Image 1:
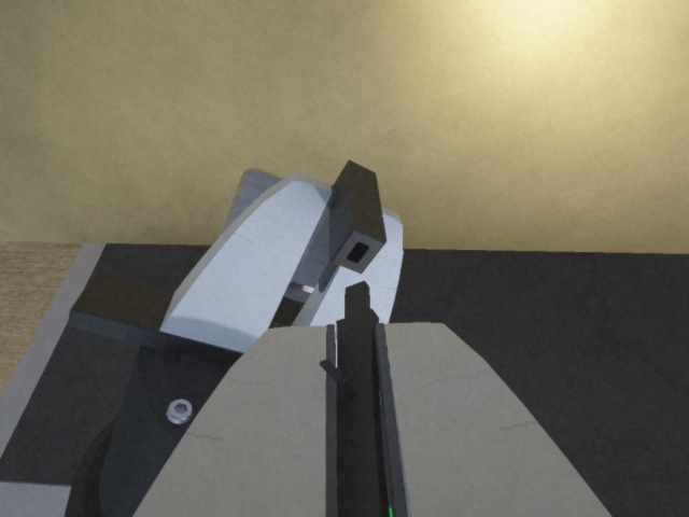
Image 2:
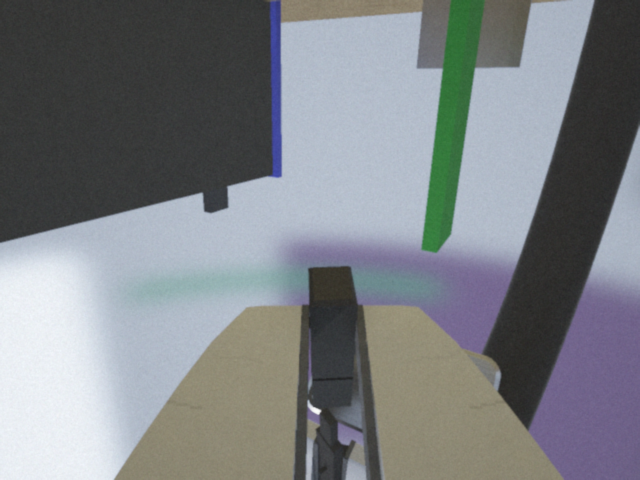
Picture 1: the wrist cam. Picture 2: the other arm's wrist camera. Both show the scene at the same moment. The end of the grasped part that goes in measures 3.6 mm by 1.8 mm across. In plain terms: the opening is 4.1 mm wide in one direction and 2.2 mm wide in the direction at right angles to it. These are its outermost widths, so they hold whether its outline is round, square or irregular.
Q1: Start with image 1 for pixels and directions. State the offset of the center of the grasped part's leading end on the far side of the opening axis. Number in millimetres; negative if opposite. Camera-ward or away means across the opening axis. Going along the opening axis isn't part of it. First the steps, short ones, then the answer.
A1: Image 1: leading end at (357, 287), opening at (357, 253)
Image 2: leading end at (328, 416), opening at (330, 386)
Let g be the gap along the axis, d the offset away from image 1's camera, and s the offset to the right in image 1
s ≈ -0.5 mm
In image 1 it looks 5.4 mm out along the axis: 0.64 g + 0.77 d = 5.4
In image 2 it looks -0.3 mm across the axis (right is positive): -0.48 d - 0.88 s = -0.3
Solving: g = 6.6 mm, d = 1.5 mm
Final answer: 1.5
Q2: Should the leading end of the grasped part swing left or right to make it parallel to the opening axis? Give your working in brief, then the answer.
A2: Leading end at (357, 287)
30 mm back along its center line: (359, 492)
If it were straight, that would be at (371, 490)
The difference has a component of 12.2 px left
At about 9.69 px/mm, that's 12.2 / 9.69 = 1.3 mm
Its rear end leans asin(1.3 / 30) = 2° that way, so its leading end points right
Final answer: Left
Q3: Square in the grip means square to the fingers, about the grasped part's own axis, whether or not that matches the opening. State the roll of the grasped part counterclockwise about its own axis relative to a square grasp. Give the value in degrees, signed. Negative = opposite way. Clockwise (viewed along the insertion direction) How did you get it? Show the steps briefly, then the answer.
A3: Across its leading end, its midline runs from (347, 291) to (367, 283)
Square in the fingers, that would run from (345, 287) to (368, 287)
So it's rolled about 28° counterclockwise
Final answer: 28
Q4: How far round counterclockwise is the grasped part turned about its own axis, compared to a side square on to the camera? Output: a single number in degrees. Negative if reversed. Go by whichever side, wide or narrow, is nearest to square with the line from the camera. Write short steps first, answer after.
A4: Across its leading end, its midline runs from (347, 291) to (367, 283)
Square to the camera, that would run from (345, 287) to (368, 287)
So it's rolled about 27° counterclockwise
Final answer: 27
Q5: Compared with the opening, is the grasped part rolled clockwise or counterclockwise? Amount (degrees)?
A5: Clockwise, 32 degrees
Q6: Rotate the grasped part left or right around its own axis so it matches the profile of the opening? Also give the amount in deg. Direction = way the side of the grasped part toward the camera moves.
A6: Left, 32 degrees
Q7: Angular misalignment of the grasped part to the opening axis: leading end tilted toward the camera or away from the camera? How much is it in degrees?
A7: Toward, 1 degree
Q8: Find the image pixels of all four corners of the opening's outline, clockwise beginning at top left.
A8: (358, 241), (369, 247), (357, 263), (345, 258)
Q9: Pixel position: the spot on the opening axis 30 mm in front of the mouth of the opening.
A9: (370, 421)
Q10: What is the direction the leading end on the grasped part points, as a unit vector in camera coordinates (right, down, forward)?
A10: [0.02, -0.66, 0.75]
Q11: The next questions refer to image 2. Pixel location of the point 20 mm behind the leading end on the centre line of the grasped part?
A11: (330, 474)
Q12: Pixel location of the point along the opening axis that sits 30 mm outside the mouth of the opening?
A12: (328, 471)
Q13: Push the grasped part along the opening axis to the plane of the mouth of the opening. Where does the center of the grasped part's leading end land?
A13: (328, 394)
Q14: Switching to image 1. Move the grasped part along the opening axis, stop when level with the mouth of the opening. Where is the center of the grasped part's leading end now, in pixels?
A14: (355, 259)
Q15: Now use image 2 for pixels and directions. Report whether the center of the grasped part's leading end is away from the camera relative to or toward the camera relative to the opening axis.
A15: Toward
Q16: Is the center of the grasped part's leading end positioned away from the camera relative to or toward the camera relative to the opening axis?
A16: Toward
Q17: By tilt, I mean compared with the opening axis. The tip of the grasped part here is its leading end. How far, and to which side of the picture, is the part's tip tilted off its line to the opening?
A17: 2° to the left
